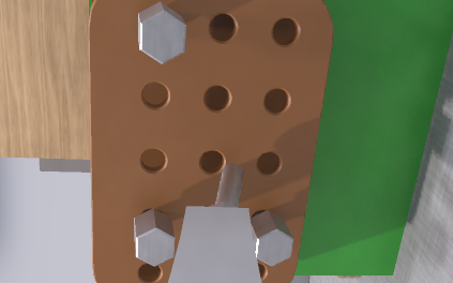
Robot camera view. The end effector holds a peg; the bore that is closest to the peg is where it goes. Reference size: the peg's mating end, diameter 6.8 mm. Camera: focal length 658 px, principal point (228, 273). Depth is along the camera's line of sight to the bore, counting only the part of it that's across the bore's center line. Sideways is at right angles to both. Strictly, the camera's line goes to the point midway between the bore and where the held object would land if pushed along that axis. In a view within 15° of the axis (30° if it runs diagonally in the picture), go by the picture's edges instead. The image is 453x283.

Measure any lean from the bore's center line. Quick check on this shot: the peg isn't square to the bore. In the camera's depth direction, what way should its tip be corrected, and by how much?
Away from the camera, 9°
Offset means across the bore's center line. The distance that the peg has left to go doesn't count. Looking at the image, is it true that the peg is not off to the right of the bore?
No
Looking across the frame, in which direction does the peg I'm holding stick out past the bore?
To the right.
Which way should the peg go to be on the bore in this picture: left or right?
left
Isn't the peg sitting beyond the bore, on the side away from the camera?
Yes
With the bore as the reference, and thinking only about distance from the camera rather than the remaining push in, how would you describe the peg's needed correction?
Closer to the camera
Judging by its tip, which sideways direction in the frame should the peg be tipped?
Left
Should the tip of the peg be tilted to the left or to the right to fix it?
The tip should be tilted to the left.
